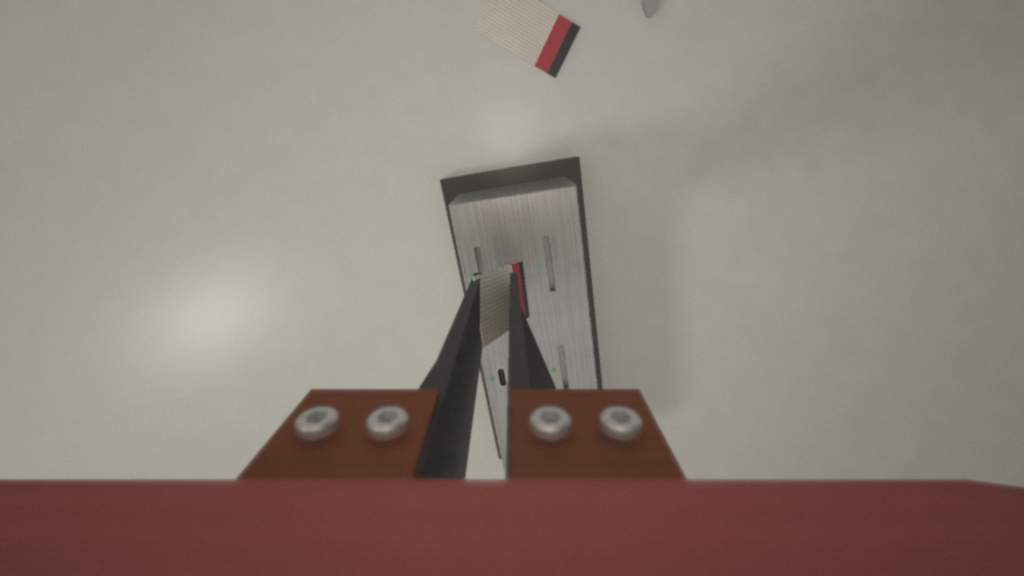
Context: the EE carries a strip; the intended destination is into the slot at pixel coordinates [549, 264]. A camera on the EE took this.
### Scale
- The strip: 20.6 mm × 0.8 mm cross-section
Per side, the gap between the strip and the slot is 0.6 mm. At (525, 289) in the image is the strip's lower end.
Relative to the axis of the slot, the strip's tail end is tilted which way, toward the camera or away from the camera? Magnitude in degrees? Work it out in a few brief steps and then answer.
Tip at (525, 289)
30 mm back along its center line: (489, 307)
If it were straight, that would be at (528, 323)
The difference has a component of 20.1 px toward the camera
At about 3.08 px/mm, that's 20.1 / 3.08 = 6.5 mm
Its tail end leans asin(6.5 / 30) = 13° that way, so its tip points away from the camera
Final answer: toward, 13°

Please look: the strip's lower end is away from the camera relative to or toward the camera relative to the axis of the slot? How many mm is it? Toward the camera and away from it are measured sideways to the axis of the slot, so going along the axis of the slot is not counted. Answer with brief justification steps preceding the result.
Tip at (525, 289), slot at (549, 264)
Gap along the axis ≈ 9.2 mm
Pushed straight in, it lands at (524, 281)
Its miss has a component of 11.2 px away from the camera
Scale that way ≈ 2.48 px/mm
Offset = 11.2 / 2.48 = 4.5 mm
Final answer: away, 4.5 mm

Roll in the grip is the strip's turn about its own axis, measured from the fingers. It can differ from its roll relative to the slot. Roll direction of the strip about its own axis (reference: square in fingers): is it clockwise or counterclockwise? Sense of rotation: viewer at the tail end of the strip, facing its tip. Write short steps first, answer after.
Across its tip, its midline runs from (521, 261) to (528, 316)
Square in the fingers, that would run from (525, 261) to (525, 316)
So it's rolled about 8° counterclockwise
Final answer: counterclockwise

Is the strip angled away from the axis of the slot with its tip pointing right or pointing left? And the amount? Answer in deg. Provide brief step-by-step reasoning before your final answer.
Tip at (525, 289)
30 mm back along its center line: (489, 307)
If it were straight, that would be at (528, 323)
The difference has a component of 35.1 px left
At about 3.33 px/mm, that's 35.1 / 3.33 = 10.5 mm
Its tail end leans asin(10.5 / 30) = 20° that way, so its tip points right
Final answer: right, 20°

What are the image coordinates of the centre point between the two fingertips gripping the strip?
(497, 297)

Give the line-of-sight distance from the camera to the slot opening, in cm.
16.0 cm

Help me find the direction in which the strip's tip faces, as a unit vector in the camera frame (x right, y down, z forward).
[0.39, -0.18, 0.91]

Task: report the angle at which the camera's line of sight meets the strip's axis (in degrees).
23°

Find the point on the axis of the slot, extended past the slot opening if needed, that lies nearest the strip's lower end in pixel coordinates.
(551, 272)
